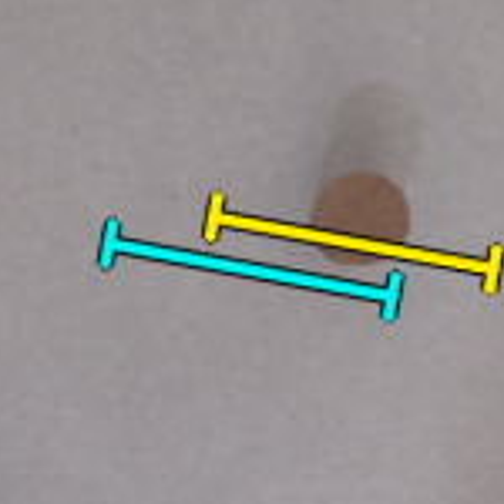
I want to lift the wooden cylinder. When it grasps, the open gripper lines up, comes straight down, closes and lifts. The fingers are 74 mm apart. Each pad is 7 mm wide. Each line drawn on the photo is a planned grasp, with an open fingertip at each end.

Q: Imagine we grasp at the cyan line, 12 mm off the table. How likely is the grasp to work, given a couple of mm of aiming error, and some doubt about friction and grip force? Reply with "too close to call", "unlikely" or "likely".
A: unlikely
